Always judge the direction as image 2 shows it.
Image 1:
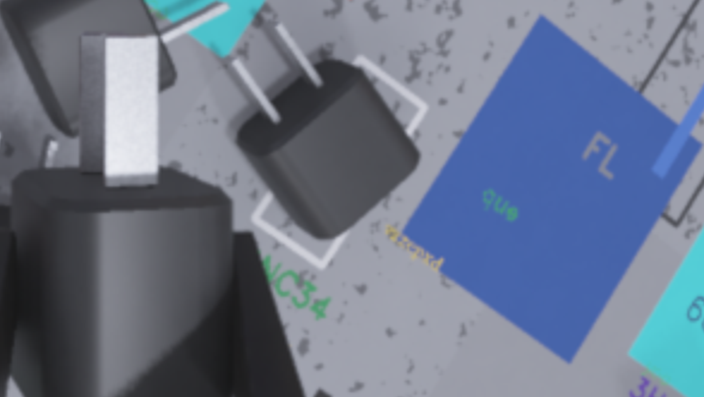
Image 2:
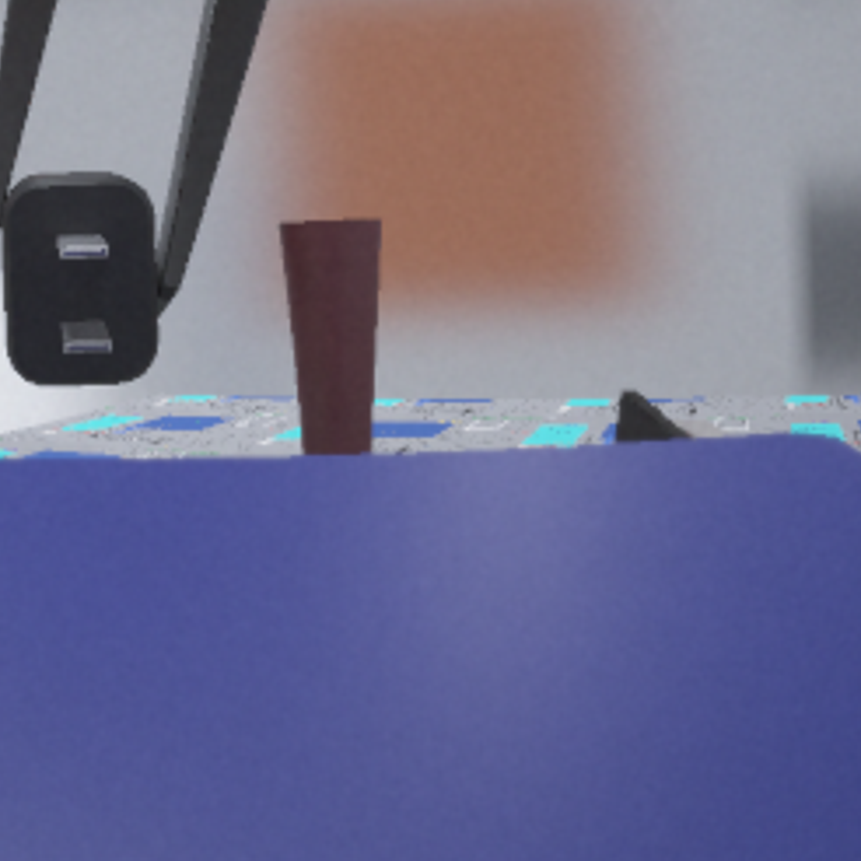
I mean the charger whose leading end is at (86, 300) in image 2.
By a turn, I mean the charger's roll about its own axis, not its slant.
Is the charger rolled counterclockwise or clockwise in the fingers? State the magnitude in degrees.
16 deg counterclockwise
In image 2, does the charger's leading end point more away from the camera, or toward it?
toward
